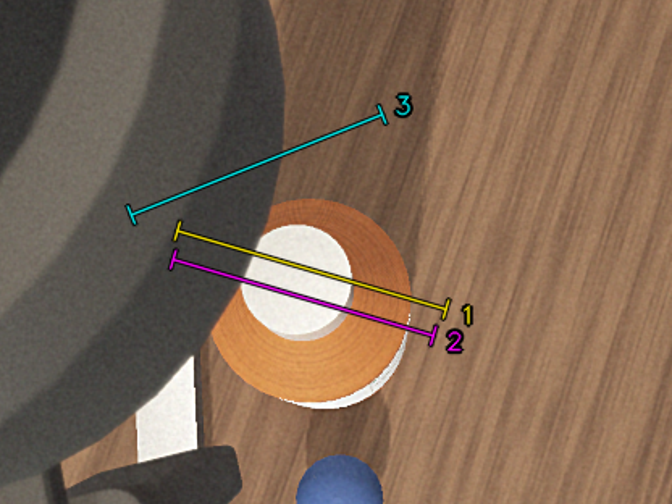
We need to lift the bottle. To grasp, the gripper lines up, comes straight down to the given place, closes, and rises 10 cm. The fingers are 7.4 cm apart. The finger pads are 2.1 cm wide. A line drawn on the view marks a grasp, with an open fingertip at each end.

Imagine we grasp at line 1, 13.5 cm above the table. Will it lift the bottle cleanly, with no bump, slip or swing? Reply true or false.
true
